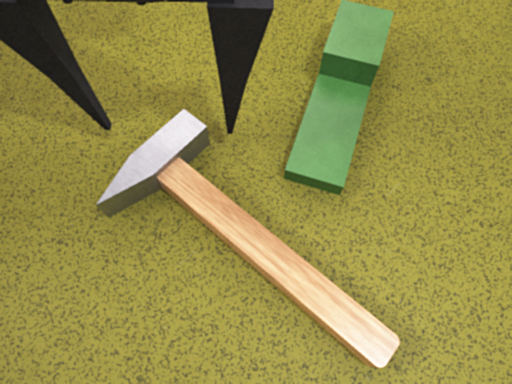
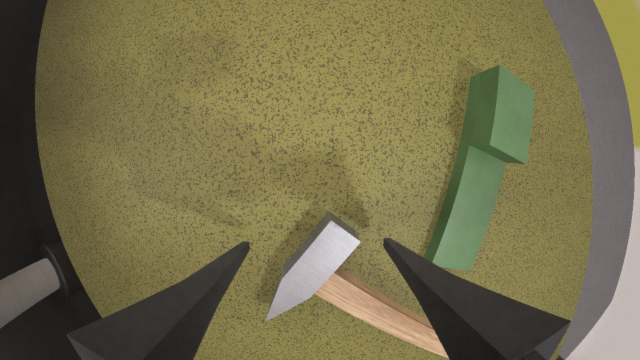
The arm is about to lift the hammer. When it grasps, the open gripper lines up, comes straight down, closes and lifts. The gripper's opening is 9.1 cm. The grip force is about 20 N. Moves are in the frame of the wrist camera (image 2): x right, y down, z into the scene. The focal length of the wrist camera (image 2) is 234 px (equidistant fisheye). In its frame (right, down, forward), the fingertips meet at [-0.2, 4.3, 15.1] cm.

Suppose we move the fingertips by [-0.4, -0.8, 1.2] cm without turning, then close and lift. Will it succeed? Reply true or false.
false

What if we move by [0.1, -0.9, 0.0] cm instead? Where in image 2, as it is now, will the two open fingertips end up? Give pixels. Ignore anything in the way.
[250, 231] and [385, 228]

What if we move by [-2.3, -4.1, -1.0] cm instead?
[210, 185] and [353, 182]
